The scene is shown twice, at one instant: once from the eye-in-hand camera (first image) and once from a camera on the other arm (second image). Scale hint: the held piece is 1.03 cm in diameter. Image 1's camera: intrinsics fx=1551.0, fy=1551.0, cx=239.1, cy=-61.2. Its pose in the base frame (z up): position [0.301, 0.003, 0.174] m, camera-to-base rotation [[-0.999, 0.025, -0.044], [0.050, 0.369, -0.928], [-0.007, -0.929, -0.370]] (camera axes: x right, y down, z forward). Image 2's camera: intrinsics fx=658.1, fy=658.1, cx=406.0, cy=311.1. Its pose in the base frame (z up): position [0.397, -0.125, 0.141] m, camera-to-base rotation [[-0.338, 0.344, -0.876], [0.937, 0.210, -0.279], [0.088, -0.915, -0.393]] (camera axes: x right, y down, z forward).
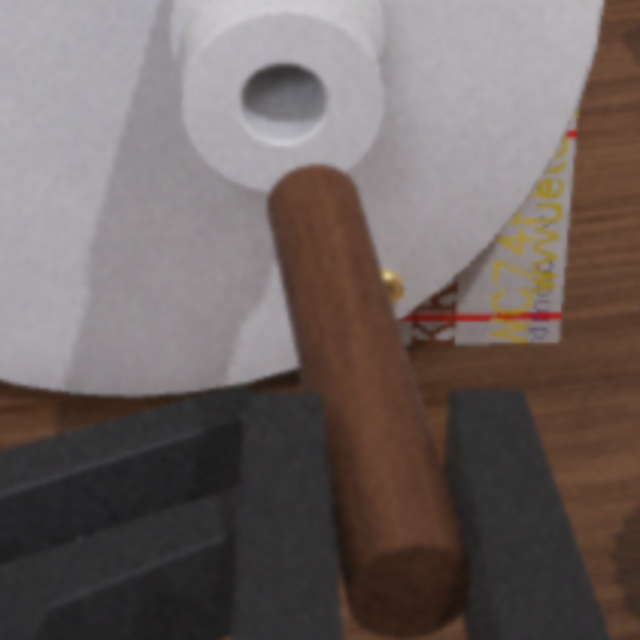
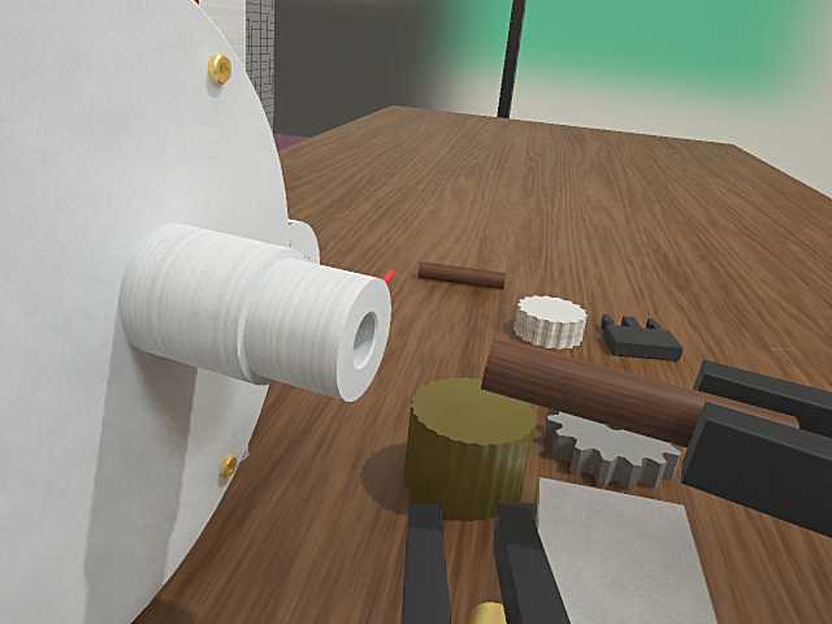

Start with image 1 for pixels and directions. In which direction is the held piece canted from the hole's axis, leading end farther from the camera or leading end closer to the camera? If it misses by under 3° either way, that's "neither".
Closer

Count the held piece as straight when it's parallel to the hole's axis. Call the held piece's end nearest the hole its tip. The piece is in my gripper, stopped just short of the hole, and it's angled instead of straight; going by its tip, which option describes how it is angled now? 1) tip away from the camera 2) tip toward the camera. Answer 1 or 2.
2

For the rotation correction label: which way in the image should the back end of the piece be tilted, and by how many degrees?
Left, 4.7°

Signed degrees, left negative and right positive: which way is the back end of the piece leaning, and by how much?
+4.7°

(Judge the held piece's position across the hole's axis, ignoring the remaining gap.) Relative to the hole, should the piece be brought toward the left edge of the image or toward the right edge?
It should be brought toward the left edge.

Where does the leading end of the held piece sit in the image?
(313, 203)

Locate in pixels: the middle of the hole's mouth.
(283, 104)

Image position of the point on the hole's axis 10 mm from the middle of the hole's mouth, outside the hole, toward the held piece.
(287, 144)

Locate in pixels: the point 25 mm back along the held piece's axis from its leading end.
(351, 356)

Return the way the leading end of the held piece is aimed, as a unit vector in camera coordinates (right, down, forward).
[-0.10, -0.43, 0.90]

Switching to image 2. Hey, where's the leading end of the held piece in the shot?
(488, 363)

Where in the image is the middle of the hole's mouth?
(365, 340)

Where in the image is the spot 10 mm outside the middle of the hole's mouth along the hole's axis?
(412, 352)

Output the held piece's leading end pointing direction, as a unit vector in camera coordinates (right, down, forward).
[-0.95, -0.25, 0.20]

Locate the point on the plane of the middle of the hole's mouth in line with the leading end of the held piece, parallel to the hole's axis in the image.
(370, 333)

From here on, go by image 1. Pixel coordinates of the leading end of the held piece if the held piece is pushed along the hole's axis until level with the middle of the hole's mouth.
(301, 99)
